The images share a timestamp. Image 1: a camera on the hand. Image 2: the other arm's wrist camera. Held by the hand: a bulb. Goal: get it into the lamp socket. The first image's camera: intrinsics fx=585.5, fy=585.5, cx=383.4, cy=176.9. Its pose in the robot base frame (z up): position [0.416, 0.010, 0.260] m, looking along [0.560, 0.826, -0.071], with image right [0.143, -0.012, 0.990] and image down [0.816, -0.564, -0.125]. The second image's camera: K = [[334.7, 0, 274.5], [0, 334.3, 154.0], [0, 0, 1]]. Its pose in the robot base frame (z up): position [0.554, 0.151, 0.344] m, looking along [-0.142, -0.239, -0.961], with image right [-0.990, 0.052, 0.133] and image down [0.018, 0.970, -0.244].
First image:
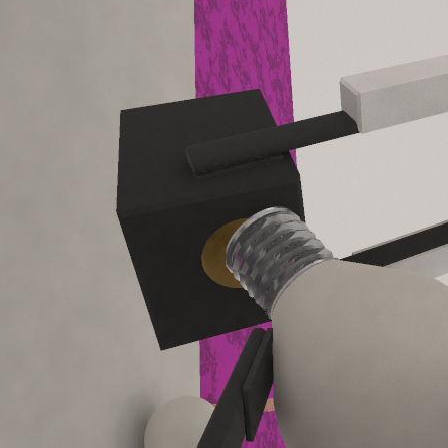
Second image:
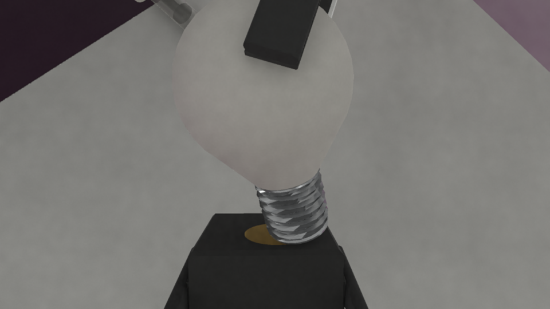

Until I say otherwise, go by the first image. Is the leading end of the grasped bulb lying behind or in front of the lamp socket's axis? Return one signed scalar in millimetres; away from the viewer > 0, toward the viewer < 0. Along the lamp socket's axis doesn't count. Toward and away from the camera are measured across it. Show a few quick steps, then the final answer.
The first image: leading end at [260, 238], lamp socket at [246, 253]
The second image: leading end at [298, 223], lamp socket at [276, 233]
Let g be the gap along the axis, d the offset away from the first image's camera, and s the offset to the right in the first image
s ≈ 5.2 mm
In the first image it looks -3.3 mm out along the axis: 0.61 g + 0.79 d - 0.02 s = -3.3
In the second image it looks 3.7 mm out along the axis: 0.95 g - 0.03 d - 0.32 s = 3.7
Solving: g = 5.4 mm, d = -8.2 mm
Answer: -8.2
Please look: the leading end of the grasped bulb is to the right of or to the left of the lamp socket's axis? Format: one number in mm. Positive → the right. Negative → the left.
5.2
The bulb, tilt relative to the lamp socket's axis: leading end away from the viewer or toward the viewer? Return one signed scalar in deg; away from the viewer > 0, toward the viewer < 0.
-16
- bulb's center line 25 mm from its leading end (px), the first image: [308, 293]
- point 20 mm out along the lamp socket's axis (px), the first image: [257, 294]
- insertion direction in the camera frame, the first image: [-0.34, -0.49, 0.80]
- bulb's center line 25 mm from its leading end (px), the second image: [285, 172]
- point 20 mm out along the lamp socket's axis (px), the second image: [276, 186]
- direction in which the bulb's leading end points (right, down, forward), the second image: [0.22, 0.86, 0.45]
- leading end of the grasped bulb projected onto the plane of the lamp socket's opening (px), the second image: [298, 236]
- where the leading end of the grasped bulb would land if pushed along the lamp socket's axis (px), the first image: [257, 228]
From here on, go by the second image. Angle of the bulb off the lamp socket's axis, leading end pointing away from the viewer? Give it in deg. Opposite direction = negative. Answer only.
22
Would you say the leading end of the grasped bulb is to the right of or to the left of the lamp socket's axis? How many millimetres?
9.0 mm right
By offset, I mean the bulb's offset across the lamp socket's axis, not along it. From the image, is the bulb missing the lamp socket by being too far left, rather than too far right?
No
